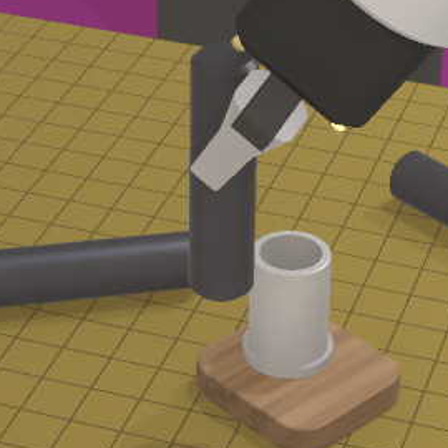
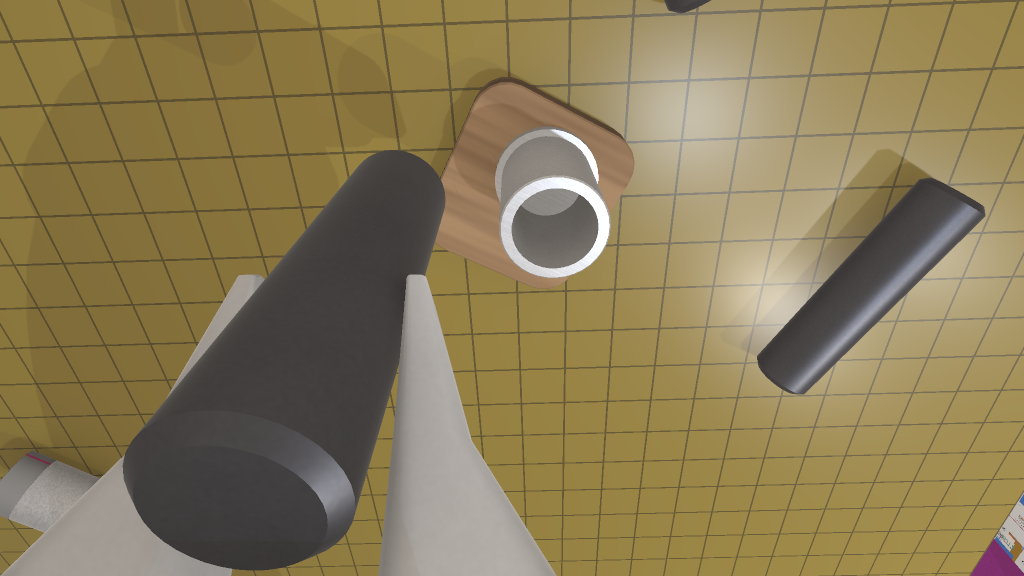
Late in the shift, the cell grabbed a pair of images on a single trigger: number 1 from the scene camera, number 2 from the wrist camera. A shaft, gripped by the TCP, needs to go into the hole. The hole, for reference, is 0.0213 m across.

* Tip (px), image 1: [221, 286]
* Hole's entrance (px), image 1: [290, 252]
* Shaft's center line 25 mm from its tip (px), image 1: [222, 219]
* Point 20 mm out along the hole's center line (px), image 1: [292, 201]
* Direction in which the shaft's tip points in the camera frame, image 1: [-0.03, 0.92, 0.39]
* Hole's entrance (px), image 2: [554, 229]
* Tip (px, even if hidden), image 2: [399, 194]
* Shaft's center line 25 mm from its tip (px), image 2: [375, 240]
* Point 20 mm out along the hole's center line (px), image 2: [561, 267]
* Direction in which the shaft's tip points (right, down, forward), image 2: [0.00, -0.50, 0.87]
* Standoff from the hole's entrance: 6.1 mm
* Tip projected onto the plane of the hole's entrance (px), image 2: [404, 184]
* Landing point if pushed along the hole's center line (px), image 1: [220, 302]
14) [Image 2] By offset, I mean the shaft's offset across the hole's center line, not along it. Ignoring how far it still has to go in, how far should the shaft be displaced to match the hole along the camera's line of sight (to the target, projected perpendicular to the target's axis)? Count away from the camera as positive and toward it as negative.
+5.9 mm
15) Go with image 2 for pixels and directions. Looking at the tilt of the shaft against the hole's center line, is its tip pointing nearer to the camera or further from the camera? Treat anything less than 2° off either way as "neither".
neither
